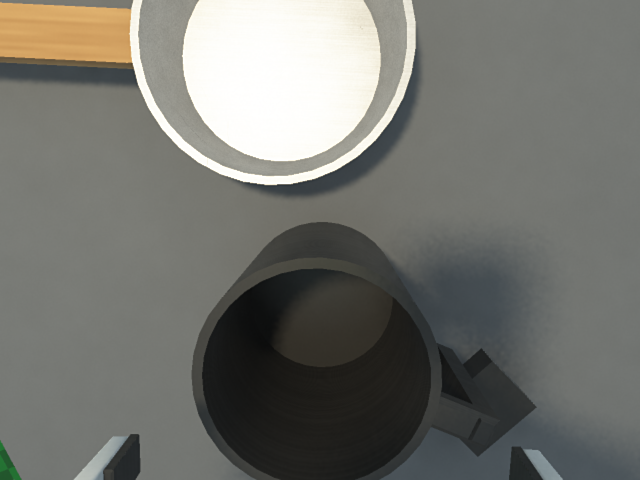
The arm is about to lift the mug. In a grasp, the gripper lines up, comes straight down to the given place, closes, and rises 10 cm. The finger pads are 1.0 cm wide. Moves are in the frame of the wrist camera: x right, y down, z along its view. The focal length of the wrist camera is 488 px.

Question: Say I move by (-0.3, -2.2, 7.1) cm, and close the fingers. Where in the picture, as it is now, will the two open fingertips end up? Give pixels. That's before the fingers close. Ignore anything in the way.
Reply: (200, 316) and (428, 322)

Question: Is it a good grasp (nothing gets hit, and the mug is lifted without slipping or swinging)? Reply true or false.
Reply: true

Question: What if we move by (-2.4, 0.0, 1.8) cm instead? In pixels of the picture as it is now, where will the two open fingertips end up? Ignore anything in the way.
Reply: (79, 423) and (396, 433)

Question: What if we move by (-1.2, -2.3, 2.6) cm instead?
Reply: (131, 336) and (432, 344)

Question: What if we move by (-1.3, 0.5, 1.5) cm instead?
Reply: (112, 446) and (437, 457)
